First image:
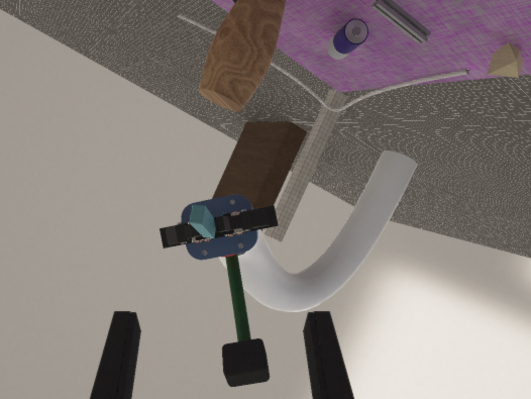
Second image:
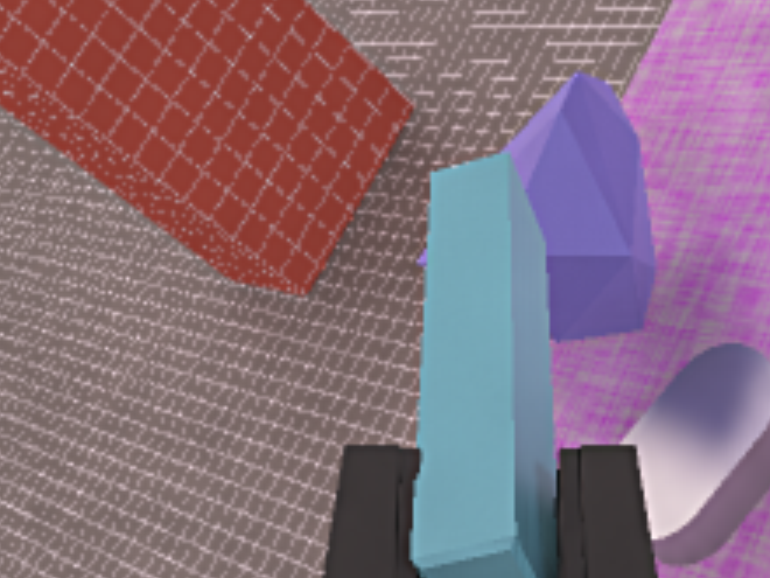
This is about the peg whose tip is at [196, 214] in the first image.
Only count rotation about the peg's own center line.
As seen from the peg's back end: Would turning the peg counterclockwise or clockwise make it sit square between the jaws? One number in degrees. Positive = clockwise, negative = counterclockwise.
19
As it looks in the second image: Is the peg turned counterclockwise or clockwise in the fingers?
Counterclockwise
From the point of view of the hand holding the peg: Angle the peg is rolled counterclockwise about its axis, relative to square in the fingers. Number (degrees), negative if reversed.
19
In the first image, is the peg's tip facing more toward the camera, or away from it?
Toward
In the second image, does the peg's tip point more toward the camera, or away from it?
Away
